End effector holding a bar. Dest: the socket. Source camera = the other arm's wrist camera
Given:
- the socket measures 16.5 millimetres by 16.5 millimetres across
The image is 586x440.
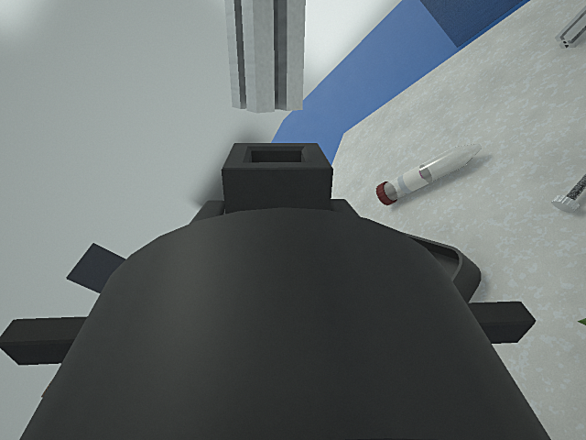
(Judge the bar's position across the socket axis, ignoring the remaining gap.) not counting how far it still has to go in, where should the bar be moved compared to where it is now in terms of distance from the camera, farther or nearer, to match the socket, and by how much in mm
nearer, 3.7 mm
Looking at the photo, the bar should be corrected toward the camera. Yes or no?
Yes
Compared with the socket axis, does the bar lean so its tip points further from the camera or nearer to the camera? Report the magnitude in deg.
0°
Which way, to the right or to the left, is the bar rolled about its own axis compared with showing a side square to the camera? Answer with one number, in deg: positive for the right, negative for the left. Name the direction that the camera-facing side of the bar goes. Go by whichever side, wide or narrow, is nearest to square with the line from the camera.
30
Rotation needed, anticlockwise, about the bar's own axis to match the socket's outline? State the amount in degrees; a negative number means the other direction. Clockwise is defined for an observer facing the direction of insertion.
-31
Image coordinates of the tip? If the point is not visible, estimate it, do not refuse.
[266, 108]
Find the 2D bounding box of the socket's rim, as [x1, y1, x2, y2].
[247, 146, 307, 161]
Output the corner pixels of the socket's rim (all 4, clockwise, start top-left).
[251, 146], [301, 146], [307, 161], [247, 161]
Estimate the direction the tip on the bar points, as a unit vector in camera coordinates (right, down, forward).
[-0.02, 0.89, 0.46]
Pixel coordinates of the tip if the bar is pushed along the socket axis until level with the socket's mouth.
[267, 150]
